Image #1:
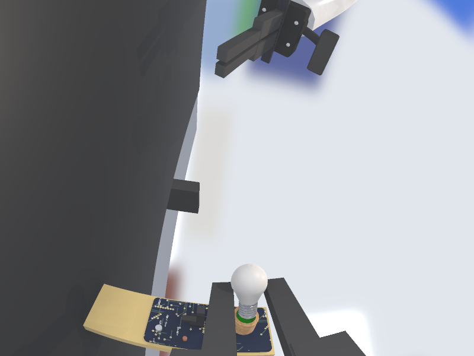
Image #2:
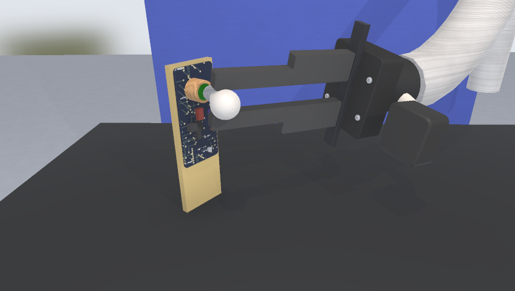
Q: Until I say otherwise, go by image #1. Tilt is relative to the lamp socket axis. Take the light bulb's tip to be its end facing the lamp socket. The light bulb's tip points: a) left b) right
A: b
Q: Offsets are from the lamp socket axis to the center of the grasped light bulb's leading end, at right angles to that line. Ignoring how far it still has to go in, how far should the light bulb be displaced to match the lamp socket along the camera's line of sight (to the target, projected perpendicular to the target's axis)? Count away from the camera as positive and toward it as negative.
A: +1 mm
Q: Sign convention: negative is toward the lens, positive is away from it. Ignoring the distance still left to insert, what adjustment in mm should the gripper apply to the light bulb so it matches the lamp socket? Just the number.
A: 1
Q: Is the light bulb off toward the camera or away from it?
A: toward
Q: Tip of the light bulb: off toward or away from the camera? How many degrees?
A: Toward, 14°
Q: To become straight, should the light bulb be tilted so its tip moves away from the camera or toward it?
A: It should be tilted so its tip moves away from the camera.
